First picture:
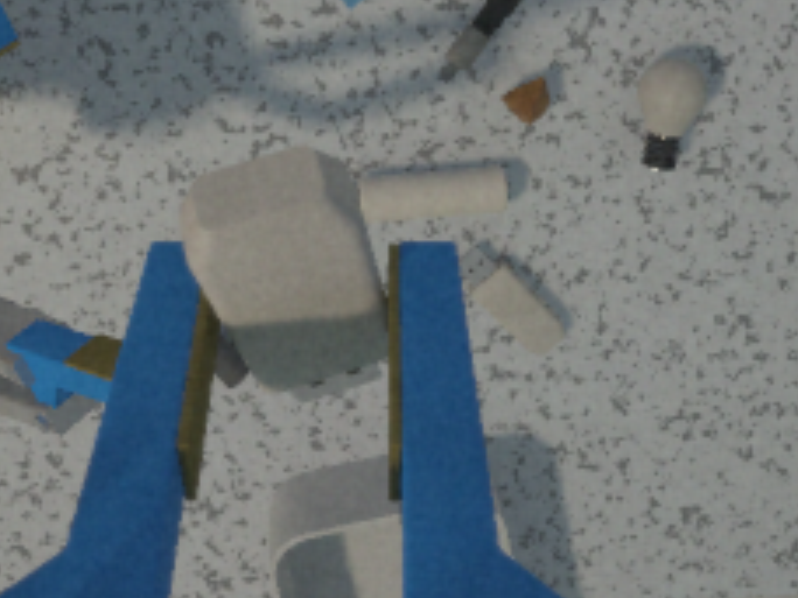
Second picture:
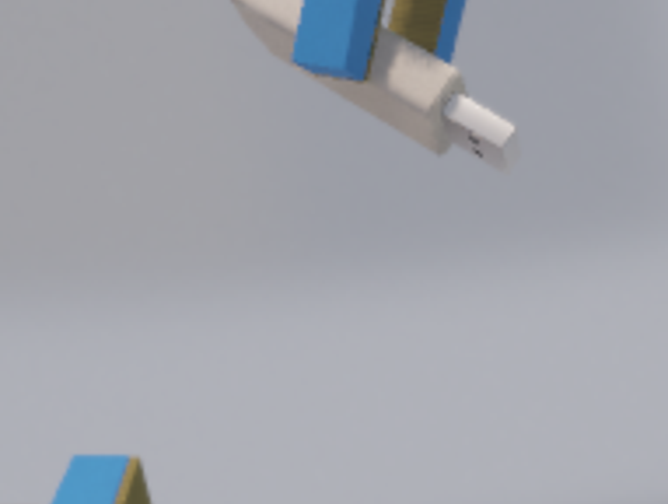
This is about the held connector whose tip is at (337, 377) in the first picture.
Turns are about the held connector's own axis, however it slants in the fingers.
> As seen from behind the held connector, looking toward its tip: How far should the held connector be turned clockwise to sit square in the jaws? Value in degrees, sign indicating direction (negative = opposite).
16
